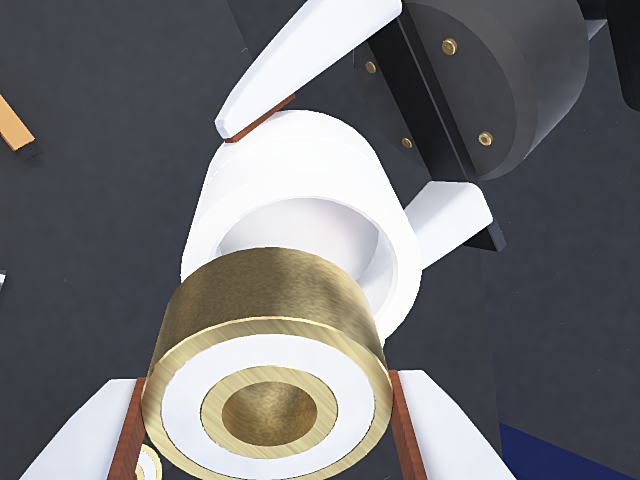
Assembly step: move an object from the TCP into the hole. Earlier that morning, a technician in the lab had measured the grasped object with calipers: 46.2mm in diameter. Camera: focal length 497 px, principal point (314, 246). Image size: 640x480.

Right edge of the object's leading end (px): (373, 330)
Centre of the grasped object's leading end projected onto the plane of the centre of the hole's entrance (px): (270, 285)
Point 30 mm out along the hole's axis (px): (310, 368)
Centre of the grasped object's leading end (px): (270, 336)
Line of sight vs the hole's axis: 35.5 degrees

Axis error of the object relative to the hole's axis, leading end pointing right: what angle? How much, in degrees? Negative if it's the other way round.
-0.1
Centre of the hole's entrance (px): (303, 282)
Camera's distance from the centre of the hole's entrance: 12.7 cm
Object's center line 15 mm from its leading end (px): (270, 387)
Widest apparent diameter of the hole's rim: 184 px
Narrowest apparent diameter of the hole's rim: 149 px
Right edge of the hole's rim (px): (393, 278)
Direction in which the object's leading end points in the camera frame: [-0.07, -0.52, 0.85]
